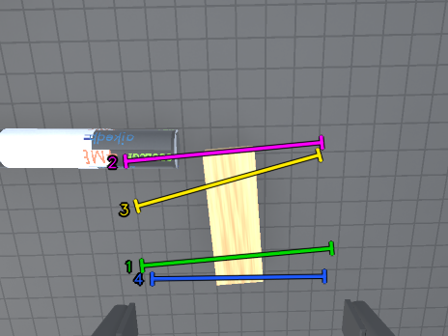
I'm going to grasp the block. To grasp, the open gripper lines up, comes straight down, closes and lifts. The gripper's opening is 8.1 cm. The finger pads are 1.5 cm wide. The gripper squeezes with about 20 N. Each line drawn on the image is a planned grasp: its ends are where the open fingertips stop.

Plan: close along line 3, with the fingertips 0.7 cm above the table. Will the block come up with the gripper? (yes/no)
yes
